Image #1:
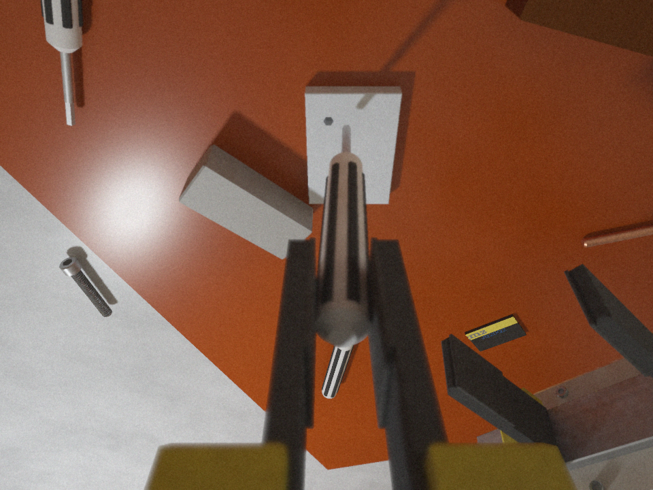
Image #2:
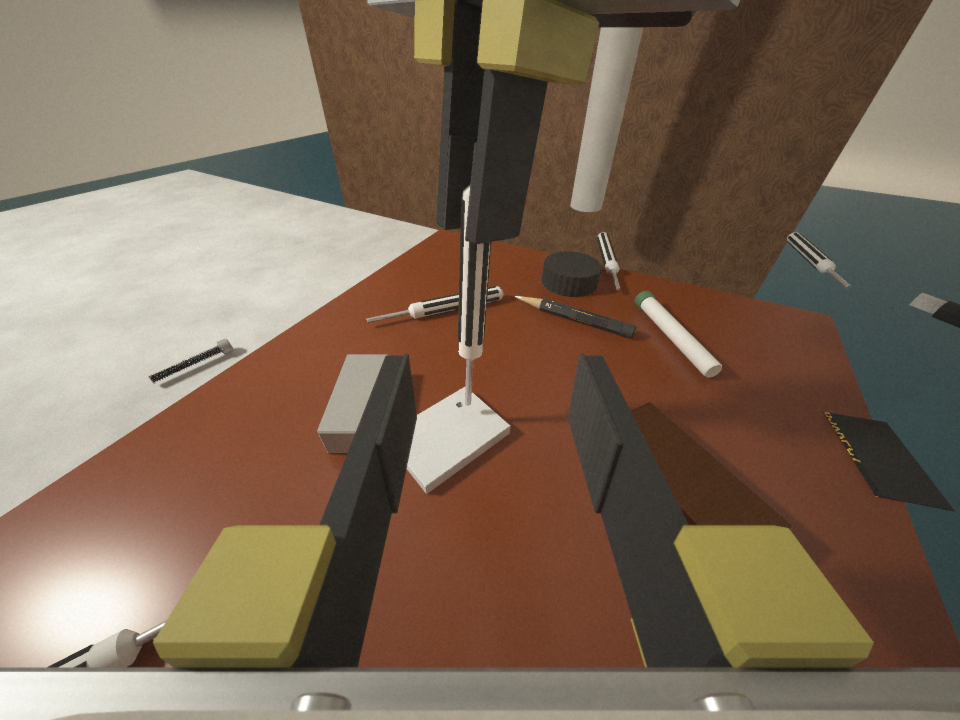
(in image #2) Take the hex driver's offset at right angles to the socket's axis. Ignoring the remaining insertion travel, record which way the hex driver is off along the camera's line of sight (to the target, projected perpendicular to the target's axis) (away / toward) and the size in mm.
Toward, 5 mm
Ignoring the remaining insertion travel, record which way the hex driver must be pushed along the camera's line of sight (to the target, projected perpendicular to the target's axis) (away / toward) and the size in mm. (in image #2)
Away, 5 mm
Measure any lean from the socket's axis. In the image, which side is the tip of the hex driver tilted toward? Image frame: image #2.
Left
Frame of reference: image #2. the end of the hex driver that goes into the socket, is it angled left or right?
left
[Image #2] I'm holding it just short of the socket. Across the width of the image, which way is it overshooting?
To the right.
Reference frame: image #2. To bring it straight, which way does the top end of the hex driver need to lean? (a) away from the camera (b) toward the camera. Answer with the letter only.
b
